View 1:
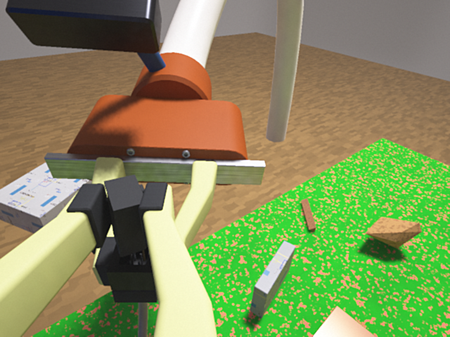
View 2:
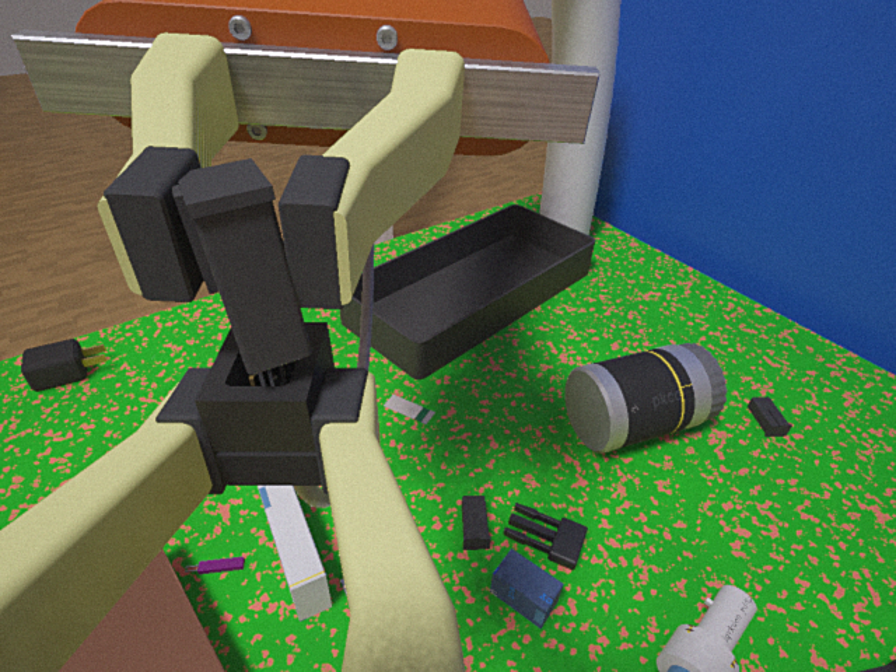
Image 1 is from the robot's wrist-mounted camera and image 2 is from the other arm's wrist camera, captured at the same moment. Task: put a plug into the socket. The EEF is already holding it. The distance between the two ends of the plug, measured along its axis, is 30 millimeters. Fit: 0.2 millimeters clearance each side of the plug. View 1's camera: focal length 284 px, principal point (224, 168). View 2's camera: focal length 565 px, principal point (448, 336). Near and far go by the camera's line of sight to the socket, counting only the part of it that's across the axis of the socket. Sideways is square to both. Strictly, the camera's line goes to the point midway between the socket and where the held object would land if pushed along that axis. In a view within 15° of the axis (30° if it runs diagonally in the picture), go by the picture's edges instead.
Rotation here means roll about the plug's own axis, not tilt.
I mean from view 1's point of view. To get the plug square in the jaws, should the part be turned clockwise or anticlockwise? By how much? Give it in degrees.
clockwise, 26 degrees

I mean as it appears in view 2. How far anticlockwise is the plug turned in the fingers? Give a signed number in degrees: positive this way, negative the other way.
26

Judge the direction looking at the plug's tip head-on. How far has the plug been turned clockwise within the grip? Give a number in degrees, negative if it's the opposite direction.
26

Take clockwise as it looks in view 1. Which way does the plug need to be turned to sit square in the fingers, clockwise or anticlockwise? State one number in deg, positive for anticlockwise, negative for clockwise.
-26
